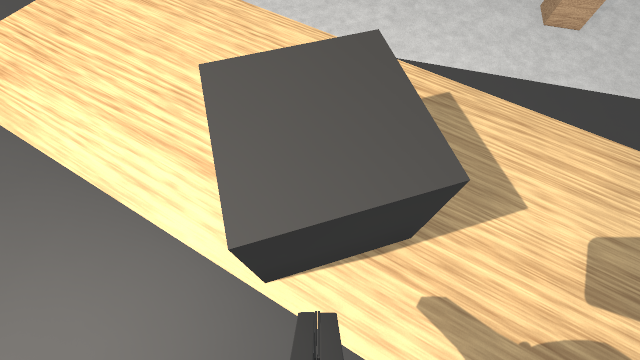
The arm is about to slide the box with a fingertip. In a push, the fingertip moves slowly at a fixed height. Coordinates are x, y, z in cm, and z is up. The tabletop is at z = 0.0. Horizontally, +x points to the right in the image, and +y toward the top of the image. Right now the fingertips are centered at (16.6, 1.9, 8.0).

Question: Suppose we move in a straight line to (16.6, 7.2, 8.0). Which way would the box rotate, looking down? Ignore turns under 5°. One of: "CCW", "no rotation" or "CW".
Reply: no rotation
